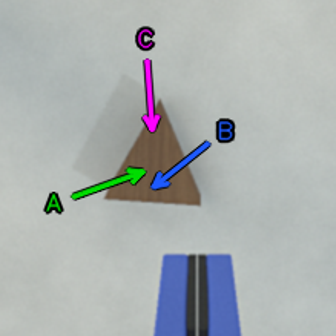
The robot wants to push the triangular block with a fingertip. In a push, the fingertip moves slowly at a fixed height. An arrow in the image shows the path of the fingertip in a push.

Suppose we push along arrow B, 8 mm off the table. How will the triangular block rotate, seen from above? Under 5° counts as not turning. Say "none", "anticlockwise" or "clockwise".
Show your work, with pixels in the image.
The push goes from (207, 144) to (154, 186).
In the image, it goes mostly left.
The center of mass is at (155, 166).
The push's line passes below the center of mass.
Pushing left, below the center of mass, turns it clockwise.
Answer: clockwise
